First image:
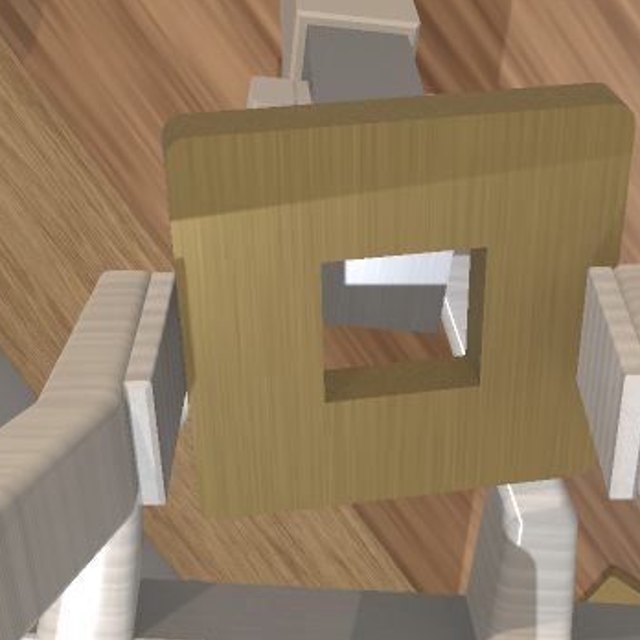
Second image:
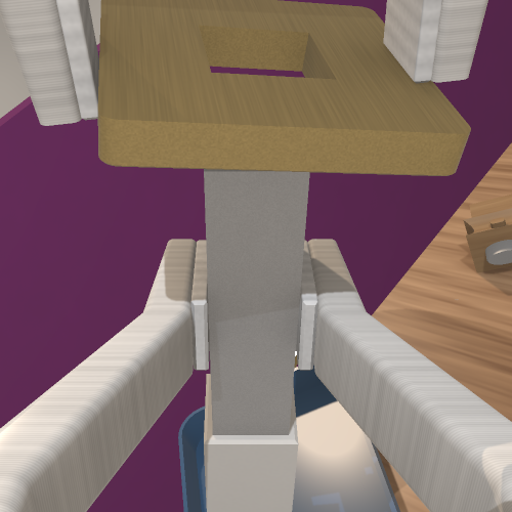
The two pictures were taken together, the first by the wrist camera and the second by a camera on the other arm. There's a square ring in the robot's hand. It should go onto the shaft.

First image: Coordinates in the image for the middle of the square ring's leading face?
x=391, y=297
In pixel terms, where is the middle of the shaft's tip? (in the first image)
x=382, y=270
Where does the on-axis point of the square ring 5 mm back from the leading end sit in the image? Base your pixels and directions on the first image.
x=402, y=323
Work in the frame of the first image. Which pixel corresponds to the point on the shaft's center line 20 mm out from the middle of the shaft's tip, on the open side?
x=399, y=377
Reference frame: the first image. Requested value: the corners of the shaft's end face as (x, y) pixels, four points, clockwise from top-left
x=322, y=204, x=460, y=216, x=437, y=333, x=307, y=323
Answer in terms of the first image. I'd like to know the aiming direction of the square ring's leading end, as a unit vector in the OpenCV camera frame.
[-0.17, -0.53, 0.83]
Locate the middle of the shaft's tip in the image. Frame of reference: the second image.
x=255, y=145
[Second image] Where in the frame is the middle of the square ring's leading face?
x=258, y=91
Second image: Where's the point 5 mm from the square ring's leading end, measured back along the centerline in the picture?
x=263, y=56
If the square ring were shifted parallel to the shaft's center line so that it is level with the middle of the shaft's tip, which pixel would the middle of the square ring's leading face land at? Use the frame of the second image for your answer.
x=257, y=141
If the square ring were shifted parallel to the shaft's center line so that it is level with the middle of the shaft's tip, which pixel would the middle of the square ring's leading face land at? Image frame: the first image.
x=385, y=261
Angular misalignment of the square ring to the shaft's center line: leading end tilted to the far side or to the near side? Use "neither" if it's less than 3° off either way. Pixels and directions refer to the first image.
neither
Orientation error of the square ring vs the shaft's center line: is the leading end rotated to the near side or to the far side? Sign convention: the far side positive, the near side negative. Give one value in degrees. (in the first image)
-1
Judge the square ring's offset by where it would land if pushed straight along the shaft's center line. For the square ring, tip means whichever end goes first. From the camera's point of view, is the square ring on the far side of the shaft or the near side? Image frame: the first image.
The near side
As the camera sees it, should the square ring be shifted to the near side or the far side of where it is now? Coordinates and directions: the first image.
the far side
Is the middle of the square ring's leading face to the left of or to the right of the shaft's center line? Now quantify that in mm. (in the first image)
1 mm right
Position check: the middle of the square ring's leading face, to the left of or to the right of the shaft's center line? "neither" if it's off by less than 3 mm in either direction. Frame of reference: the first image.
neither
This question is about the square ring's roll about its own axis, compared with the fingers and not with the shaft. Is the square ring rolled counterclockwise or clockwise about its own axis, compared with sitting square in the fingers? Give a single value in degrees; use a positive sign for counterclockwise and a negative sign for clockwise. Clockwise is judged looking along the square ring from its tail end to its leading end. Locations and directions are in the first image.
0
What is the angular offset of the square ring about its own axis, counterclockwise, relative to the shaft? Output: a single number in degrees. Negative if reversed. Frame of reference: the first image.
8
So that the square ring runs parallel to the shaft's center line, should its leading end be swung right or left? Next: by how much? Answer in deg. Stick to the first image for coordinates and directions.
7° right
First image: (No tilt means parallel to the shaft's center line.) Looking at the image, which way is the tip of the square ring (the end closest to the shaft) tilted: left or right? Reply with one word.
left
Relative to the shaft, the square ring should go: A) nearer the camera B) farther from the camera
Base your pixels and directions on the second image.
A
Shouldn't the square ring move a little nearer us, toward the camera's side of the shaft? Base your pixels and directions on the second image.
Yes
